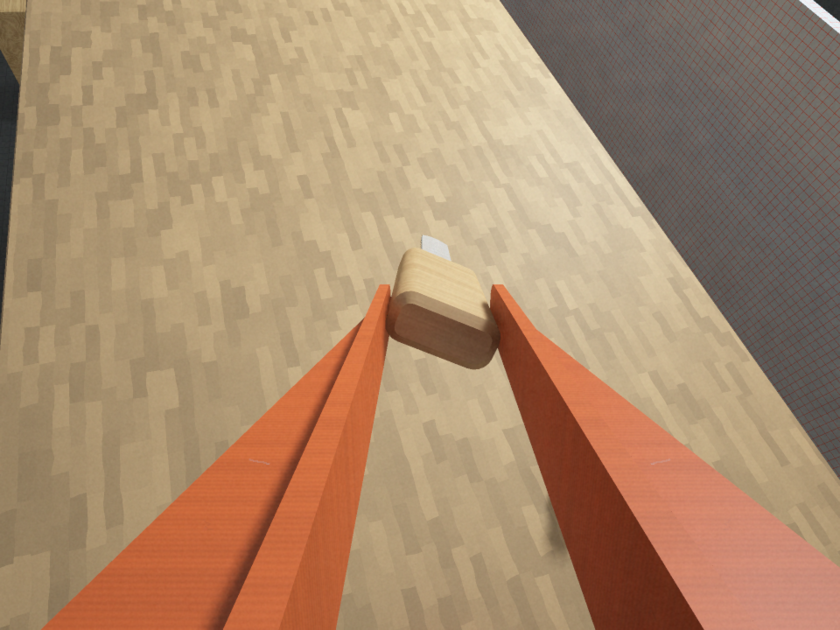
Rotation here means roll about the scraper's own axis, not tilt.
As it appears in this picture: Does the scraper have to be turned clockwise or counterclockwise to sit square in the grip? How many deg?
counterclockwise, 22.4 deg
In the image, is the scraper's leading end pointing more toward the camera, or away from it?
away
